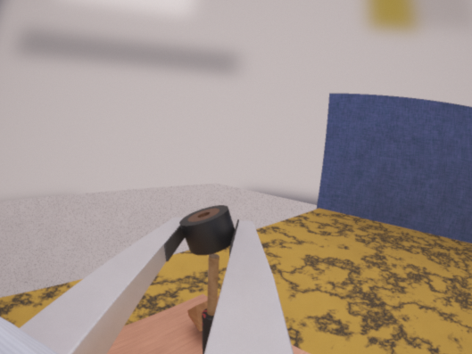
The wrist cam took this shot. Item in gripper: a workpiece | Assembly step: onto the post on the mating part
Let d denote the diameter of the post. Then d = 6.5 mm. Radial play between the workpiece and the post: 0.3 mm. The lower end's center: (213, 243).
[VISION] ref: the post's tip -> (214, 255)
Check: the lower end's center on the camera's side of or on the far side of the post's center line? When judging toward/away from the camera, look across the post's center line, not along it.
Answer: Camera's side
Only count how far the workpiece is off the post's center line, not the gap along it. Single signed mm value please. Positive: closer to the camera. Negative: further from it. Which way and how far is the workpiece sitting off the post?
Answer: 4
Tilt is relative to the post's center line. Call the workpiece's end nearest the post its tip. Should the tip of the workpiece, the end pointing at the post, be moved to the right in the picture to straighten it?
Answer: No
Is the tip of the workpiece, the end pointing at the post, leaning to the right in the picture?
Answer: Yes
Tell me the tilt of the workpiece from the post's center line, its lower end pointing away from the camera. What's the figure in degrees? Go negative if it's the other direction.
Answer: 2
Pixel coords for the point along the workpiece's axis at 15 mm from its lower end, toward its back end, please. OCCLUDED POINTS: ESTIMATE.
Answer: (205, 219)
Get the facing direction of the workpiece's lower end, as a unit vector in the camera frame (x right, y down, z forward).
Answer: [0.25, 0.93, 0.25]
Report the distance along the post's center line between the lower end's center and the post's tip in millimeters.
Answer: 9 mm
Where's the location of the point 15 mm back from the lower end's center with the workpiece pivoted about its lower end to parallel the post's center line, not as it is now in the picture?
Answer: (215, 218)
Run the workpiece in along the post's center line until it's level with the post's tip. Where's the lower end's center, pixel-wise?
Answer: (212, 258)
